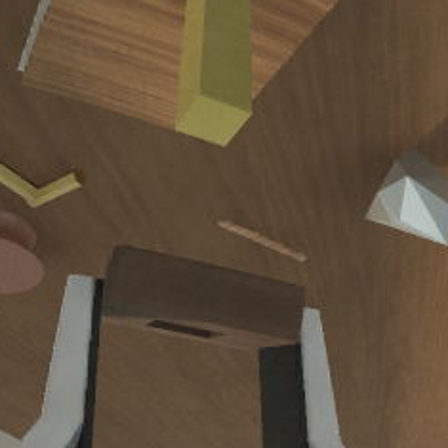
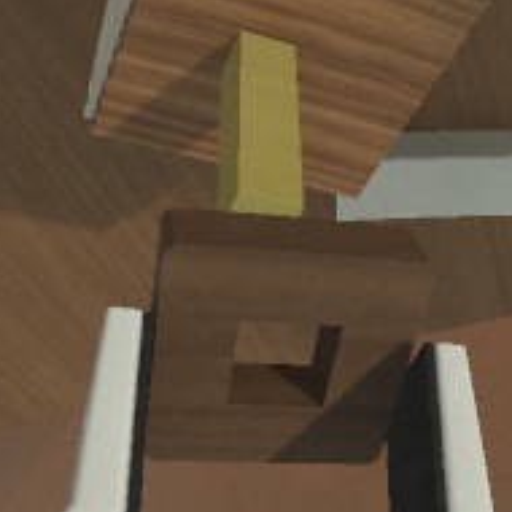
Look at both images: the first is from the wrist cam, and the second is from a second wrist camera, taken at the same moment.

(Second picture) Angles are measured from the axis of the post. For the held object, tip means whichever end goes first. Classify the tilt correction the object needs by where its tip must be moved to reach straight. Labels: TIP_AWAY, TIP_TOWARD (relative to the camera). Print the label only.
TIP_TOWARD

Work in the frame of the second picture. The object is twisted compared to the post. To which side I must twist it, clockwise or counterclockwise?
Clockwise

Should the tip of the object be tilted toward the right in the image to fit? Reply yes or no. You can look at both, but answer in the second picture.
yes

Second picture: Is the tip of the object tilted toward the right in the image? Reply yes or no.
no

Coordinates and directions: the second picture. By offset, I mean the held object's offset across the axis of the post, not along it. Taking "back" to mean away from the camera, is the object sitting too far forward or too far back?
too far forward

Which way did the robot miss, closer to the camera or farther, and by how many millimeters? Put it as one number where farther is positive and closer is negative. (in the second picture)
-11.9 mm

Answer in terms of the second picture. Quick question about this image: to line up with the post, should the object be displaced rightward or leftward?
It should be displaced leftward.
